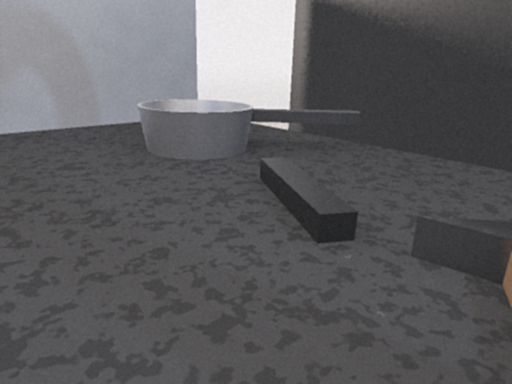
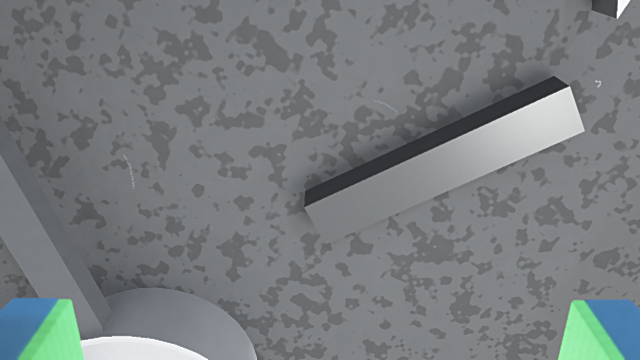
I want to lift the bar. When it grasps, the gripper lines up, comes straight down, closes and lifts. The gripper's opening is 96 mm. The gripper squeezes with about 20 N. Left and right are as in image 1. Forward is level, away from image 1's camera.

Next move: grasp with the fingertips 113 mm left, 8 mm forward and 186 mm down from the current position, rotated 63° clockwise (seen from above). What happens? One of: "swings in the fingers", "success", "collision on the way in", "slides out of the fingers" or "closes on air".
collision on the way in
